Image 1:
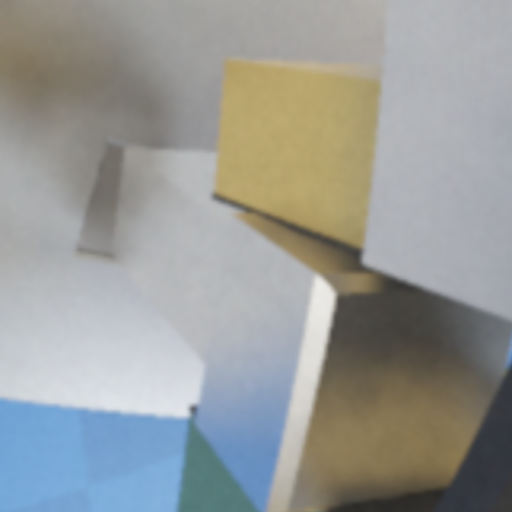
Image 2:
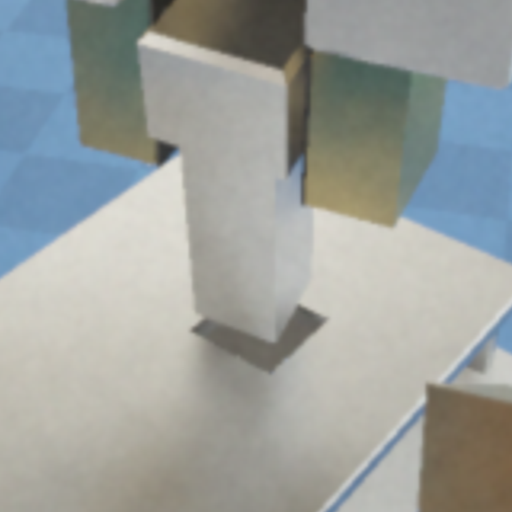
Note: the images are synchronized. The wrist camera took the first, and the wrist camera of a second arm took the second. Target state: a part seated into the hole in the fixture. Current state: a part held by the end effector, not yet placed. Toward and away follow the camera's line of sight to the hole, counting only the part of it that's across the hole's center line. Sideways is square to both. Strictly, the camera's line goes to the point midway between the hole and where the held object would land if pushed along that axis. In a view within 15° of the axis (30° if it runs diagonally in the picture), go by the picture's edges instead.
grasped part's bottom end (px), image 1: (170, 203)
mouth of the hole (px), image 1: (143, 209)
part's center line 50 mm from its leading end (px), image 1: (392, 382)
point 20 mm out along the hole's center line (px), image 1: (232, 251)
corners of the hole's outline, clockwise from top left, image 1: (111, 143), (204, 167), (173, 270), (79, 252)
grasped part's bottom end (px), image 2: (253, 296)
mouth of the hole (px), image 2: (259, 324)
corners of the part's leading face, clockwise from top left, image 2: (233, 252), (311, 279), (275, 343), (194, 313)
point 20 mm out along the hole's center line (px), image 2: (262, 218)
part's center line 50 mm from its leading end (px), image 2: (246, 28)
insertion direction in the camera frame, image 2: [0.01, 0.77, 0.64]
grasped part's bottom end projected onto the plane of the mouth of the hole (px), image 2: (253, 315)
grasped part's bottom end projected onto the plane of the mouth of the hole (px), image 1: (154, 196)

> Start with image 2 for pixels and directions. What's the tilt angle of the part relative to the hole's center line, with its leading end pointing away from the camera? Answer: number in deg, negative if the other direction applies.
11

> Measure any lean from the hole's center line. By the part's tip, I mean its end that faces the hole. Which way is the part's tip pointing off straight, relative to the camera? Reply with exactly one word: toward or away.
away

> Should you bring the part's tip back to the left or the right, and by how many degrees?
The left, 2°

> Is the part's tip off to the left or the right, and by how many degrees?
The right, 2°

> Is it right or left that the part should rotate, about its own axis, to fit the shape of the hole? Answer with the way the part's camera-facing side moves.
left

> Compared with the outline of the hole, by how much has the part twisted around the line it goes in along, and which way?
Anticlockwise, 12°.

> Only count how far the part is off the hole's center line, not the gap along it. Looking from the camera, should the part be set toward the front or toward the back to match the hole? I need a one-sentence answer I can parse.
It should be set toward the front.
